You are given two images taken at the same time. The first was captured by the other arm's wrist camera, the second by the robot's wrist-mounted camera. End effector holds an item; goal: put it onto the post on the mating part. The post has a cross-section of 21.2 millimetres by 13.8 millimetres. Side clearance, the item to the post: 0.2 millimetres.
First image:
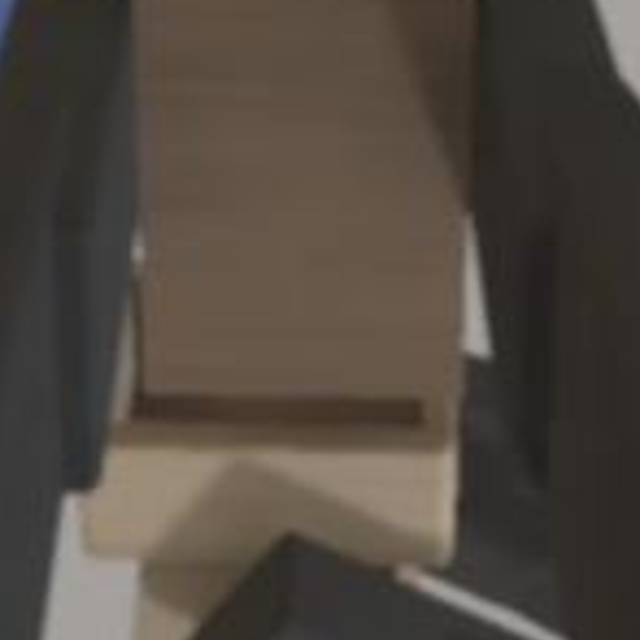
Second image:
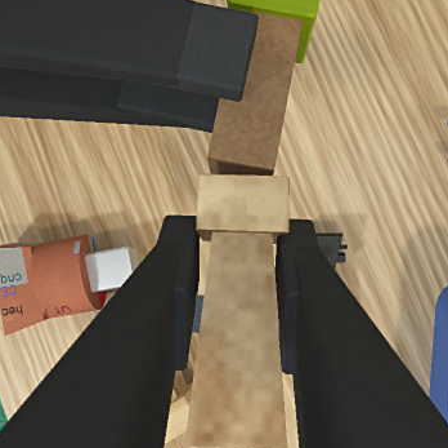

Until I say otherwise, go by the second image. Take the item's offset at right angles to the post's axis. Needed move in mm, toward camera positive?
2.6 mm
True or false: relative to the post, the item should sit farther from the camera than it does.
False
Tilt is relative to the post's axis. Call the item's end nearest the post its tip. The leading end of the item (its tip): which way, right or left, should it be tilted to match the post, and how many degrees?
Right, 9°
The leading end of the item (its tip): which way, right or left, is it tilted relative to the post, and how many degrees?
Left, 9°
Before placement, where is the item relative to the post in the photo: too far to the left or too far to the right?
It's too far to the right.
